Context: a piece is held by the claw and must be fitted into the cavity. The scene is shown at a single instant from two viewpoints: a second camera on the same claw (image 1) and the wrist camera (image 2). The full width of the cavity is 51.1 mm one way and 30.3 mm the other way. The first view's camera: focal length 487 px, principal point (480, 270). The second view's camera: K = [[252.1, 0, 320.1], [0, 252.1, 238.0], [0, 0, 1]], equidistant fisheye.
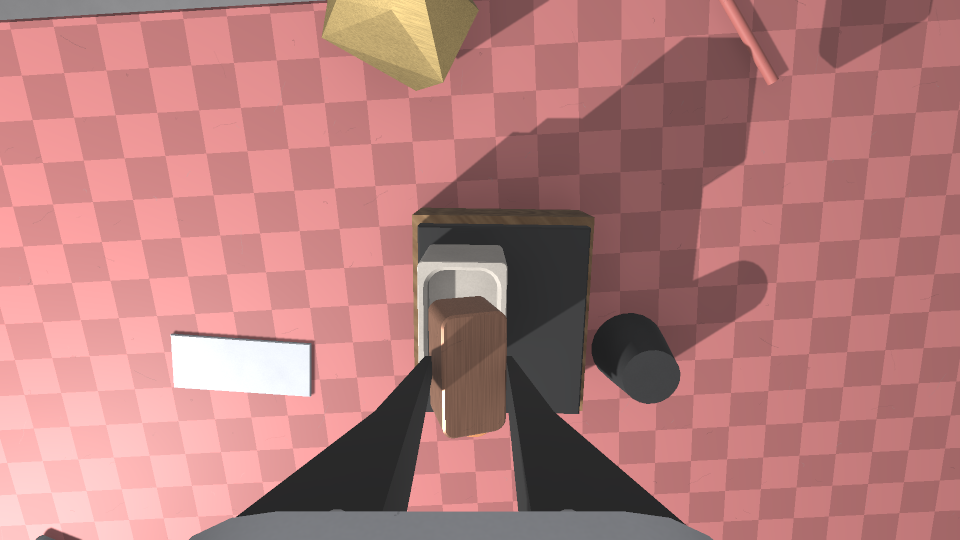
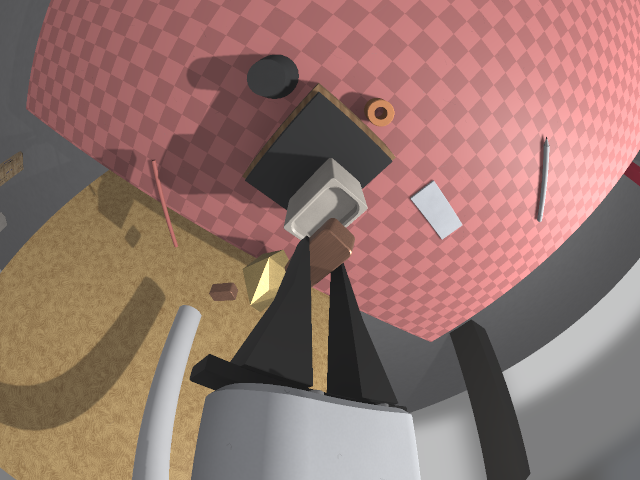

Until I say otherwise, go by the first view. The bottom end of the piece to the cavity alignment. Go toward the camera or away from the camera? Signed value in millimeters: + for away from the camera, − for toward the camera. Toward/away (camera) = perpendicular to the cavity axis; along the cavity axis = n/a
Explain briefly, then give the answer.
The first view: leading end at (458, 353), cavity at (462, 328)
The second view: leading end at (323, 247), cavity at (324, 218)
Let g be the gap along the axis, d the offset away from the first view's camera, and s the offset to the right in the first view
s ≈ -0.1 mm
In the first view it looks 9.3 mm out along the axis: 0.33 g + 0.94 d = 9.3
In the second view it looks 19.4 mm out along the axis: 0.54 g - 0.55 d - 0.63 s = 19.4
Solving: g = 33.8 mm, d = -2.0 mm
Answer: 2.0
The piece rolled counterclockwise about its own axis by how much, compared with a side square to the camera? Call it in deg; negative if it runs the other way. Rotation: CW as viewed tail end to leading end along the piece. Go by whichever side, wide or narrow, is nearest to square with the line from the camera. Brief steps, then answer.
Across its leading end, its midline runs from (431, 357) to (485, 350)
Square to the camera, that would run from (435, 370) to (481, 336)
So it's rolled about 33° clockwise
Answer: -33
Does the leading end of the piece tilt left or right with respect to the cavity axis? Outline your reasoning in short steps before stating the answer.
Leading end at (458, 353)
20 mm back along its center line: (475, 376)
If it were straight, that would be at (456, 376)
The difference has a component of 18.7 px right
At about 3.05 px/mm, that's 18.7 / 3.05 = 6.1 mm
Its tail end leans asin(6.1 / 20) = 18° that way, so its leading end points left
Answer: Left
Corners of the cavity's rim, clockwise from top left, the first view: (426, 270), (498, 271), (495, 383), (427, 382)
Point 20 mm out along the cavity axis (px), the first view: (460, 345)
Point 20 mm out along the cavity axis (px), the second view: (324, 233)
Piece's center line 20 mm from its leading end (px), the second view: (316, 261)
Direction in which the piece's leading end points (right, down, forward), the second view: [0.23, -0.42, 0.88]
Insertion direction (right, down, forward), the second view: [0.00, -0.61, 0.79]
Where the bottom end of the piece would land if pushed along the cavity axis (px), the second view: (322, 219)
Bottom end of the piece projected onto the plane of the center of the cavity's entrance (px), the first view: (462, 324)
